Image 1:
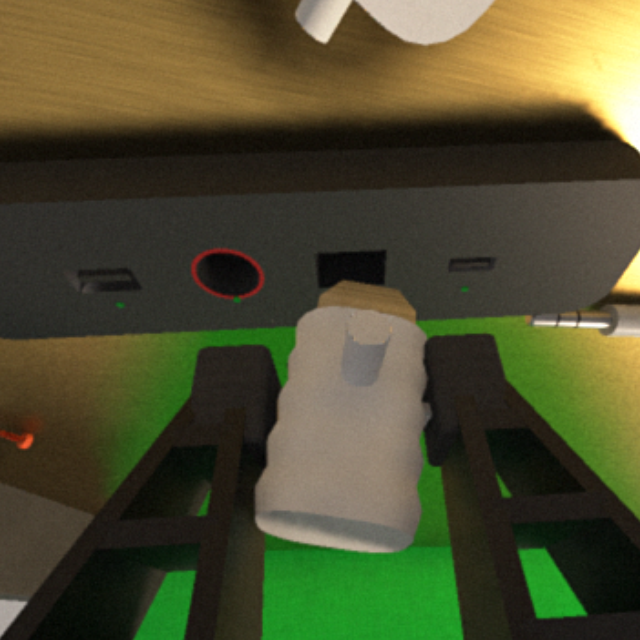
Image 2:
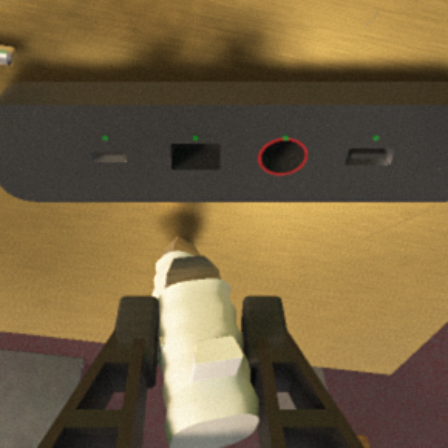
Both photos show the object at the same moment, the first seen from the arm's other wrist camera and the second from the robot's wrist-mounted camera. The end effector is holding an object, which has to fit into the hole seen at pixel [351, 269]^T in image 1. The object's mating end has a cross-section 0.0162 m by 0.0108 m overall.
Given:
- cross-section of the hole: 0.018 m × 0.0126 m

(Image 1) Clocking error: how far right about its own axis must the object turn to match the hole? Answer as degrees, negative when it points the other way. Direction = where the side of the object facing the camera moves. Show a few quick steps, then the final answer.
Across its tip, its midline runs from (341, 292) to (394, 301)
Matched to the hole, that would run from (341, 294) to (394, 299)
So it's rolled about 7° right
=> -7

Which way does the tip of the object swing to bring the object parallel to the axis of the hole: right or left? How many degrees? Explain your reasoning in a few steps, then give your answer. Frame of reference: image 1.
Tip at (368, 297)
30 mm back along its center line: (345, 449)
If it were straight, that would be at (381, 452)
The difference has a component of 36.1 px left
At about 6.81 px/mm, that's 36.1 / 6.81 = 5.3 mm
Its back end leans asin(5.3 / 30) = 10° that way, so its tip points right
=> left, 10°

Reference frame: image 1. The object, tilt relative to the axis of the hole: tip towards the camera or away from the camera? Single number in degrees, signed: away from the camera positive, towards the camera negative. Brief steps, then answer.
If it were straight, the object would be seen about 49° from end-on
It's seen about 48° from end-on
Its back end leans 49 - 48 = 1° towards the camera, so its tip points away from the camera
=> +1

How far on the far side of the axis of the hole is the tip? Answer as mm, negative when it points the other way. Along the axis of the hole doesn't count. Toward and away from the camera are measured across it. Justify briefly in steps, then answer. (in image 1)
Image 1: tip at (368, 297), hole at (351, 269)
Image 2: tip at (187, 262), hole at (195, 157)
Let g be the gap along the axis, d the offset away from image 1's camera, and s the offset to the right in image 1
s ≈ 3.3 mm
In image 1 it looks 5.1 mm out along the axis: 0.71 g + 0.71 d - 0.01 s = 5.1
In image 2 it looks 33.6 mm out along the axis: 0.67 g - 0.74 d + 0.05 s = 33.6
Solving: g = 27.5 mm, d = -20.3 mm
=> -20.3

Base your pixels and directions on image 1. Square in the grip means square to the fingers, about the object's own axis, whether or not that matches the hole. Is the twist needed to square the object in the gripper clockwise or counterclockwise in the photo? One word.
counterclockwise
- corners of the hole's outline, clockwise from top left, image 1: (314, 253), (386, 249), (384, 285), (318, 288)
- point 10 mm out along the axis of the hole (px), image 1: (352, 299)
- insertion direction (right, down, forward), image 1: [-0.06, -0.84, 0.54]
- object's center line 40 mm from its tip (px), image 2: (213, 424)
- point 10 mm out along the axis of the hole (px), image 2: (195, 177)
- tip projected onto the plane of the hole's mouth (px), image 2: (190, 196)
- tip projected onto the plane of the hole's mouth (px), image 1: (359, 202)
